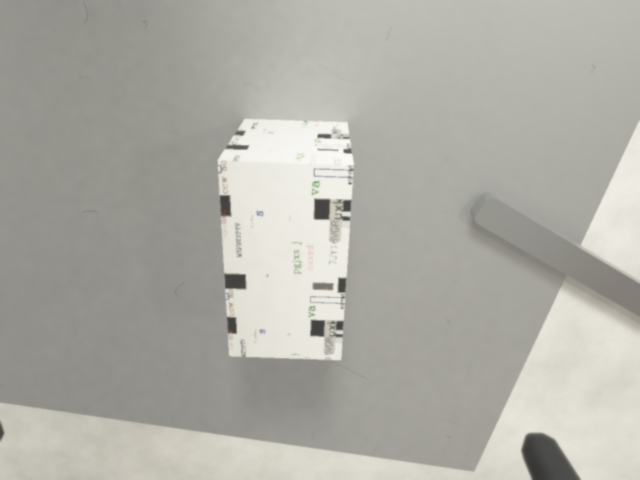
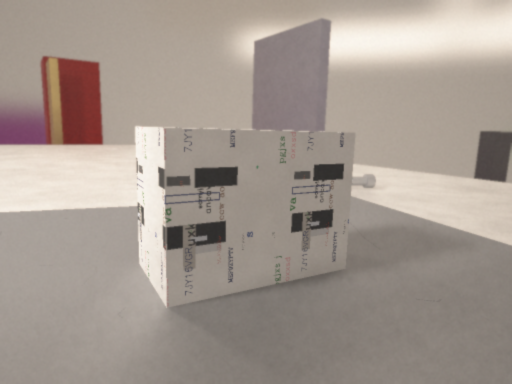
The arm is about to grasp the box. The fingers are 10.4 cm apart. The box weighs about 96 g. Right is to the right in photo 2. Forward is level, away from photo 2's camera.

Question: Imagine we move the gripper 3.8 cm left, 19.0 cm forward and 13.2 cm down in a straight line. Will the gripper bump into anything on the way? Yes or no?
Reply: No
